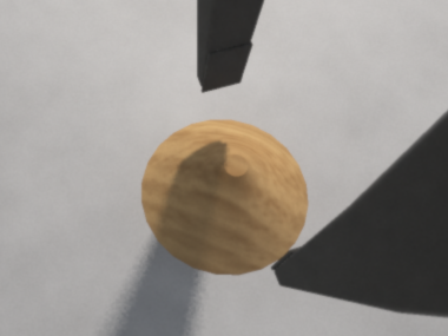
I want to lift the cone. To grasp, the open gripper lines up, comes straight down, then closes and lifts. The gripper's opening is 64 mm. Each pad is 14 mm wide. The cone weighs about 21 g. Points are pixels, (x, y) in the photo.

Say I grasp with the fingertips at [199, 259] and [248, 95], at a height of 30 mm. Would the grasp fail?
Yes.
